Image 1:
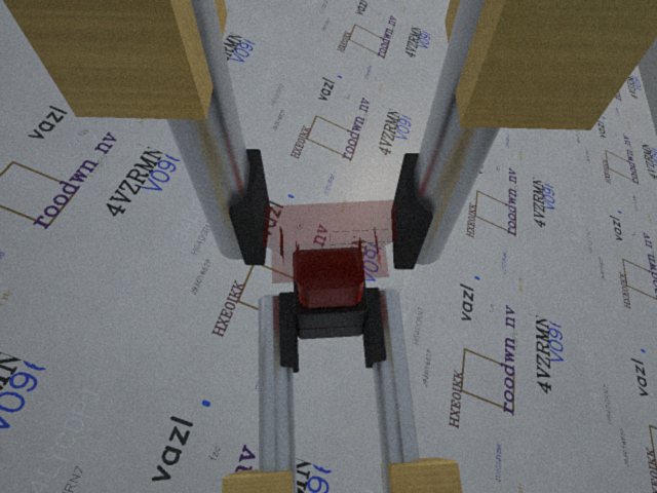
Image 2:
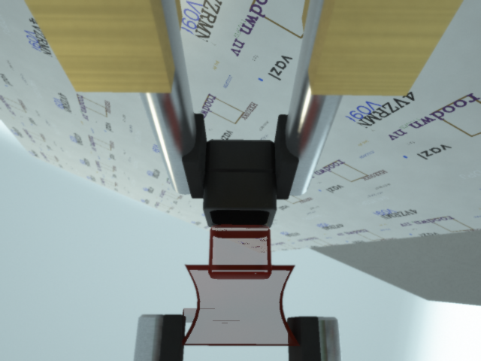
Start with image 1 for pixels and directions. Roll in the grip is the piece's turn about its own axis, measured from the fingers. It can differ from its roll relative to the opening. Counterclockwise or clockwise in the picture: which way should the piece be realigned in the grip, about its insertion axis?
clockwise
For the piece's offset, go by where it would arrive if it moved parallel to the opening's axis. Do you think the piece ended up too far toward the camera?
Yes
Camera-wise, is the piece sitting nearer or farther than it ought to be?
nearer
